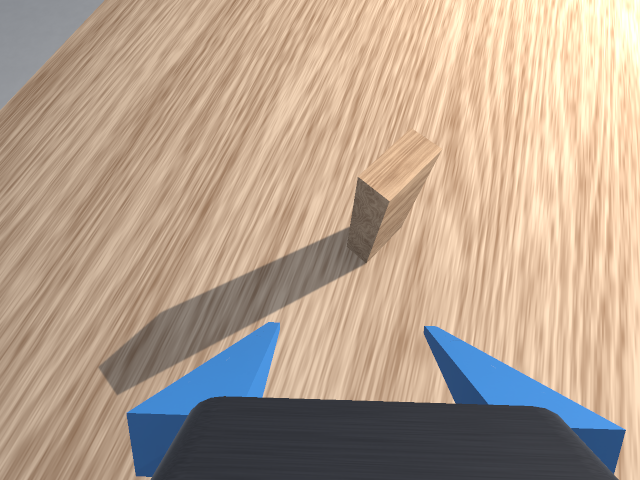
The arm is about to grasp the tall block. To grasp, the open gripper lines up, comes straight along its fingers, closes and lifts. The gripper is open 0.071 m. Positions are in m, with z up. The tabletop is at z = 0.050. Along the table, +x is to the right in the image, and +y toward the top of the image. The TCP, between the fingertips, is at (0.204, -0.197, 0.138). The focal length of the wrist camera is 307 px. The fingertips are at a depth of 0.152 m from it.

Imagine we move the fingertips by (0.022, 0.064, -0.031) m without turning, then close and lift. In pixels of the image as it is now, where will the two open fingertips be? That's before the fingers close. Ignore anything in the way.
(323, 233) and (430, 234)

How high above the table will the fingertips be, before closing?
0.057 m

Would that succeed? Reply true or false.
false
